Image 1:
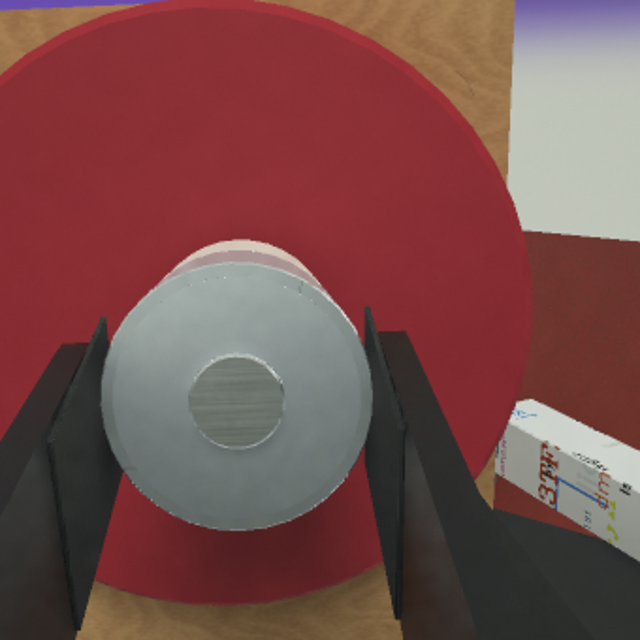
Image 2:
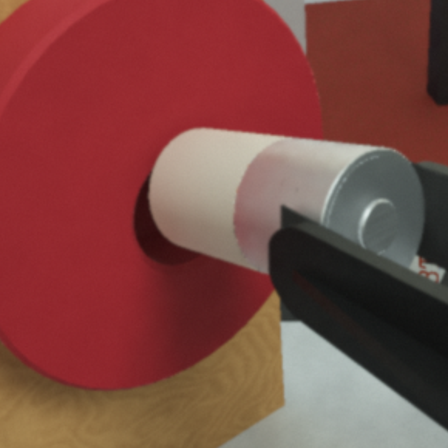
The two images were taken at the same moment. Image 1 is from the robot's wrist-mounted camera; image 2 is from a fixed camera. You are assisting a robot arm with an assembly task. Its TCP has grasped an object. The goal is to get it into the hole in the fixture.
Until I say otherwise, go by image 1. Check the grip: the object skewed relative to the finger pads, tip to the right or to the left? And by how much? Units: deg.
1.5° left
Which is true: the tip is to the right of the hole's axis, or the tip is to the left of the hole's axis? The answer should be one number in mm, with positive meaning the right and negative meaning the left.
-1
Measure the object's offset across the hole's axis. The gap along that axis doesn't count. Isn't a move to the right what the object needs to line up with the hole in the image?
Yes
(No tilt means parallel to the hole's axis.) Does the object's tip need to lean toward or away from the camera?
It needs to lean toward the camera.
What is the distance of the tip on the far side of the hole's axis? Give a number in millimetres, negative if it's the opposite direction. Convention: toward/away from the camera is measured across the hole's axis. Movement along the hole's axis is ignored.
-8
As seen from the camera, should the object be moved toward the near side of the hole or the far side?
far
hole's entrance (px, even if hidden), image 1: (241, 364)
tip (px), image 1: (240, 330)
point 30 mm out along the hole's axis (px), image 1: (236, 426)
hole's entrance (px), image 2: (189, 210)
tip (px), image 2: (198, 188)
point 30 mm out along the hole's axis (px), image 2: (260, 246)
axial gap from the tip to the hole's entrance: 5 mm
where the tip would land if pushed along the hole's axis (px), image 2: (187, 183)
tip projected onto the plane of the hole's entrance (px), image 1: (241, 322)
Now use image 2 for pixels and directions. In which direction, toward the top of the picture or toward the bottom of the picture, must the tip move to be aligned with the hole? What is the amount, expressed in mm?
6 mm down
